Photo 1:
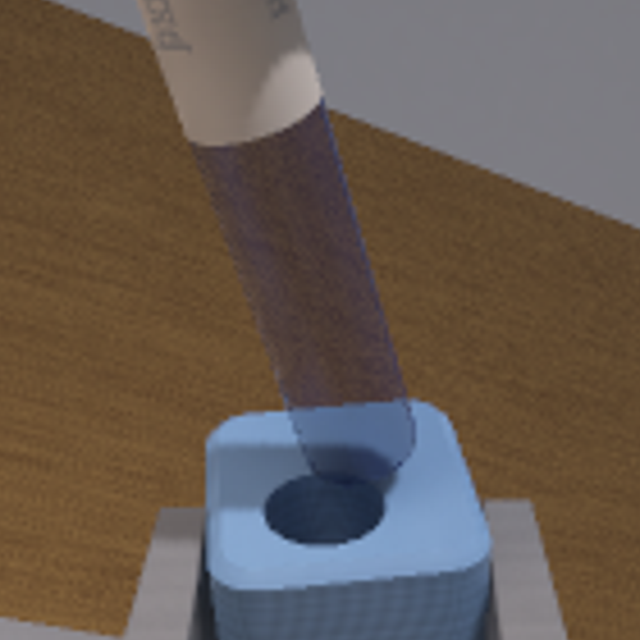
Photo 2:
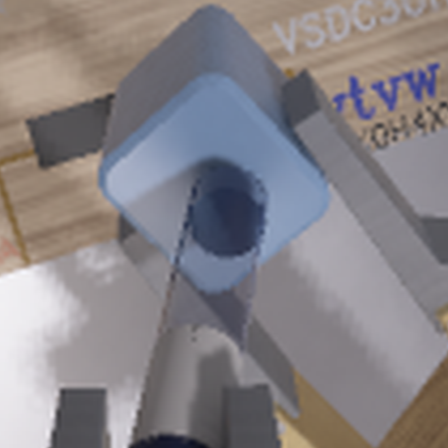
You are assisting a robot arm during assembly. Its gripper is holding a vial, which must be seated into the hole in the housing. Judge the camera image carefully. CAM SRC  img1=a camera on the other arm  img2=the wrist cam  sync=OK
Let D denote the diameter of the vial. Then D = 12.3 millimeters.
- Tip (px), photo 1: x=363, y=451
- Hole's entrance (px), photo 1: x=324, y=507
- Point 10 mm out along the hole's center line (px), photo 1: x=320, y=428
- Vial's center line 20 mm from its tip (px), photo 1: x=313, y=296
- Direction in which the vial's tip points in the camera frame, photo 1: [0.25, 0.75, 0.61]
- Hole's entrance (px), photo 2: x=227, y=223
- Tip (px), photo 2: x=230, y=194
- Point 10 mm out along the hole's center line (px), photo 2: x=228, y=250
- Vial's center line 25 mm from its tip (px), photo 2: x=210, y=292
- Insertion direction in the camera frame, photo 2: [0.02, -0.52, 0.85]
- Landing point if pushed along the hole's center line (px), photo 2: x=230, y=186
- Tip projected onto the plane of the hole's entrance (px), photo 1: x=364, y=477

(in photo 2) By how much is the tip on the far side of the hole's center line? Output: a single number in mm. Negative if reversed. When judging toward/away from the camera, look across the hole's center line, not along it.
-7

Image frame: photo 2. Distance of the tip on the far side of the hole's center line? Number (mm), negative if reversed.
-7

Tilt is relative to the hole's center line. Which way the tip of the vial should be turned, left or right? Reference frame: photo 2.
It should be turned to the left.

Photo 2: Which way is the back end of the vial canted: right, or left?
It's canted left.

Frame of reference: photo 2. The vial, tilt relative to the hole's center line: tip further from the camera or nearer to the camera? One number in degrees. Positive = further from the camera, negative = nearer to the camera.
-11

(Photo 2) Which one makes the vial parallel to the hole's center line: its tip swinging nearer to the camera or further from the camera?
Further
